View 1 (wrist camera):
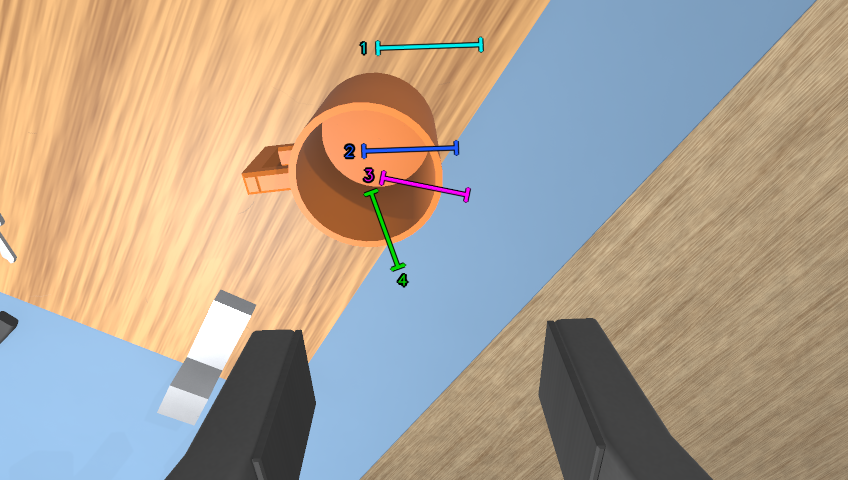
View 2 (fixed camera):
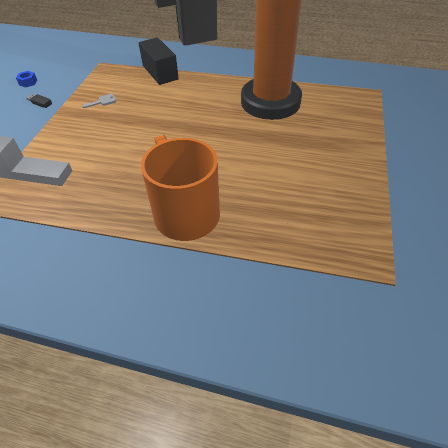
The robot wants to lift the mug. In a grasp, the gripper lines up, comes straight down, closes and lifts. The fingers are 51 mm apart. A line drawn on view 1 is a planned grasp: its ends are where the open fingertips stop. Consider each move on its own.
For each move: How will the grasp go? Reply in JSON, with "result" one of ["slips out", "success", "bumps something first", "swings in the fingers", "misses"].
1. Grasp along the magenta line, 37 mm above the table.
{"result": "success"}
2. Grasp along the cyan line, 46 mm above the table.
{"result": "misses"}
